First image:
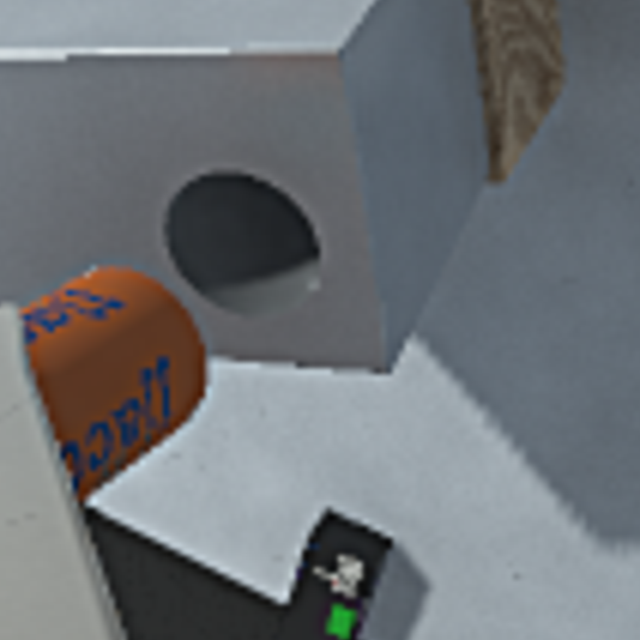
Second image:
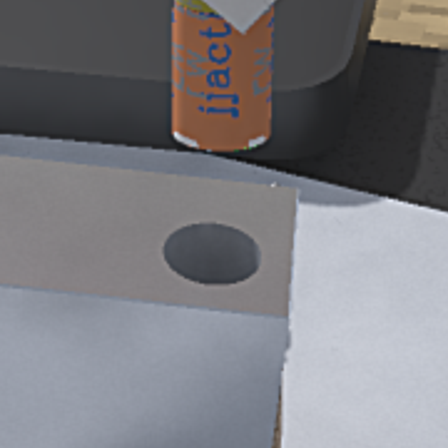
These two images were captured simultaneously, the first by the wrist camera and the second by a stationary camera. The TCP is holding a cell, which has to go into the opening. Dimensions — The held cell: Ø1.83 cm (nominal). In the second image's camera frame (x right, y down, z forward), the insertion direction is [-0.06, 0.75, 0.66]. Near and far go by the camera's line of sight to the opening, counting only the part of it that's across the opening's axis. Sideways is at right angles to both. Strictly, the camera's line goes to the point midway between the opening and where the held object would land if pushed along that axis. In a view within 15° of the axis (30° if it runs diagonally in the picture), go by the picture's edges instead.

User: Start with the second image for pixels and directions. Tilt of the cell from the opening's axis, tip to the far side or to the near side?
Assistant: near side
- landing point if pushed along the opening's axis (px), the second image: [209, 242]
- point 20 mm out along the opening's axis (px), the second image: [221, 171]
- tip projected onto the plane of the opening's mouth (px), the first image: [229, 221]
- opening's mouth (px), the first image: [241, 246]
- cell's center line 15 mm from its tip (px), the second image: [222, 57]
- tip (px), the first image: [130, 352]
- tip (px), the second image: [221, 133]
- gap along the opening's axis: 26.4 mm
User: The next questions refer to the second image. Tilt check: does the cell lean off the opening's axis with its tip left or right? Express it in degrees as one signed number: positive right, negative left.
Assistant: 5
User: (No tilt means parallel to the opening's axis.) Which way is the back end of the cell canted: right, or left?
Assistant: It's canted left.
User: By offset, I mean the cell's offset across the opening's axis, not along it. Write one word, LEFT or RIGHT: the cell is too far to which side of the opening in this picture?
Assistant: LEFT
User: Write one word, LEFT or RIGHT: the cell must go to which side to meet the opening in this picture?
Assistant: RIGHT
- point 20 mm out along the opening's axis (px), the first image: [170, 344]
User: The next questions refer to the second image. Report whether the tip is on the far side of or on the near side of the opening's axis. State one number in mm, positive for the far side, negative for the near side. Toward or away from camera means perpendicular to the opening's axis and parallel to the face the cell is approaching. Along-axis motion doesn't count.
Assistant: 3.2
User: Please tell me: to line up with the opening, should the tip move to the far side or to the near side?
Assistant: near side
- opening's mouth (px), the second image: [212, 253]
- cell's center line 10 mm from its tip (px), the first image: [74, 389]
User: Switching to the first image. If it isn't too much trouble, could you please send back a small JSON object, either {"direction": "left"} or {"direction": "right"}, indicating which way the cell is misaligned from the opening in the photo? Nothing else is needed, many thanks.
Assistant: {"direction": "left"}
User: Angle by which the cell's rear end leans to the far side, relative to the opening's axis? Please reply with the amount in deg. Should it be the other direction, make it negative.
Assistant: -7
